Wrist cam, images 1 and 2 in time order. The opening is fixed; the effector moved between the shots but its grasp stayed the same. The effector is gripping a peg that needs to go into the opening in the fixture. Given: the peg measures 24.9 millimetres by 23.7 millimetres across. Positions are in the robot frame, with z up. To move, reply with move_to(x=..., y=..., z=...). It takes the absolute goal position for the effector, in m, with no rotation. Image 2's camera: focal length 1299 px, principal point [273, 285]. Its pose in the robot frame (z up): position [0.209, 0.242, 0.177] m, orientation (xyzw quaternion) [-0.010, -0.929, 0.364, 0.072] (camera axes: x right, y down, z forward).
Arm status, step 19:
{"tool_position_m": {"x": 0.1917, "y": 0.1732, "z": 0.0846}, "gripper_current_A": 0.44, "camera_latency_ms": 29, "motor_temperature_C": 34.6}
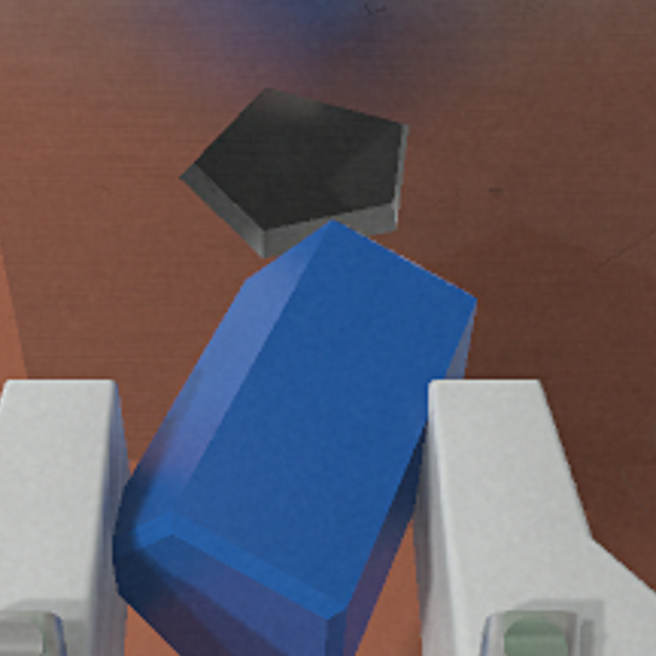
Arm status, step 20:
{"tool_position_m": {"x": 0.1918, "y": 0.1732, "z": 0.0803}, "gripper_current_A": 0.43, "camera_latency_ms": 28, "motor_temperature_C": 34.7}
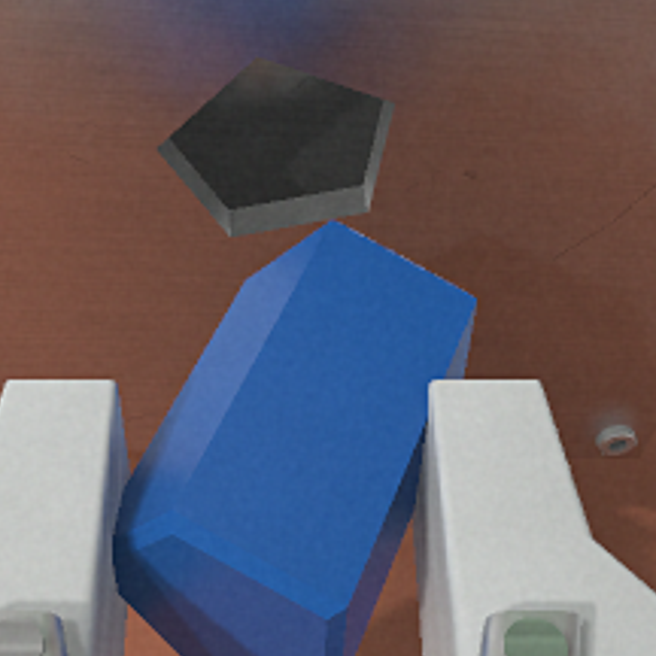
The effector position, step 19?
{"x": 0.1917, "y": 0.1732, "z": 0.0846}
